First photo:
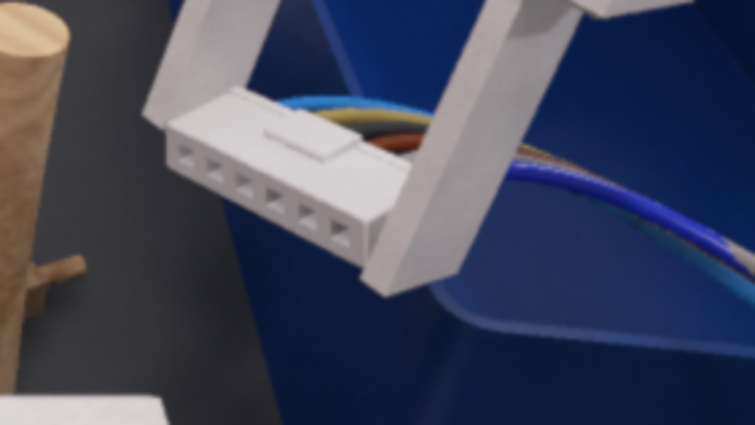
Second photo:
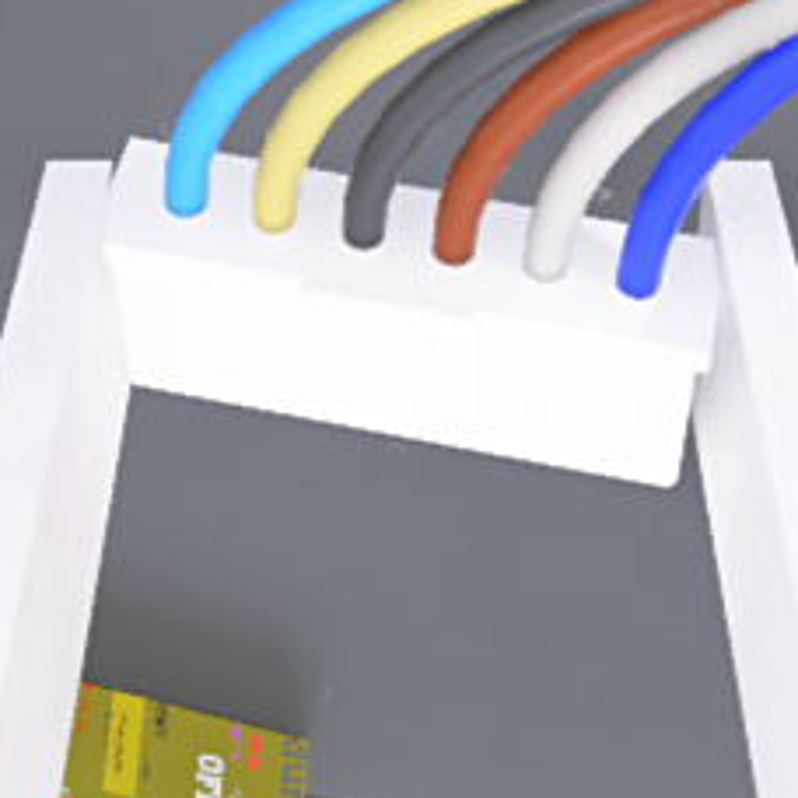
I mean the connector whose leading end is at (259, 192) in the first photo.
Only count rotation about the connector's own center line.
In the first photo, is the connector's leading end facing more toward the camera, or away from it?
toward

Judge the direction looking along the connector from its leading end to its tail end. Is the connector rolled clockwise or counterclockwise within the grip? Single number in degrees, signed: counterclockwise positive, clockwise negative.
13

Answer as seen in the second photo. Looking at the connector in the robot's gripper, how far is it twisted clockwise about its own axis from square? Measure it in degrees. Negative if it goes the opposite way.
13

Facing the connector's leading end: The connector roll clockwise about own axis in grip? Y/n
no

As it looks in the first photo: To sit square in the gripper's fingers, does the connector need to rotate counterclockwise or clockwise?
clockwise
